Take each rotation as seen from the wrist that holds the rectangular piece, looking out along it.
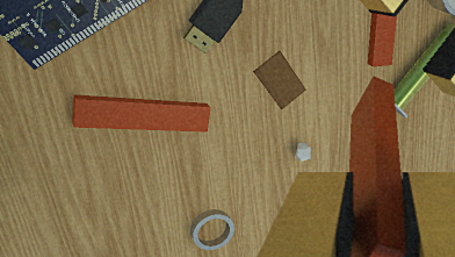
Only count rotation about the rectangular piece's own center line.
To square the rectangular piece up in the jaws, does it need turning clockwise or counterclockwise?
counterclockwise
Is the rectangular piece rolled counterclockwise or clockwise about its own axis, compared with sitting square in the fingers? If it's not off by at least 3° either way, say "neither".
clockwise
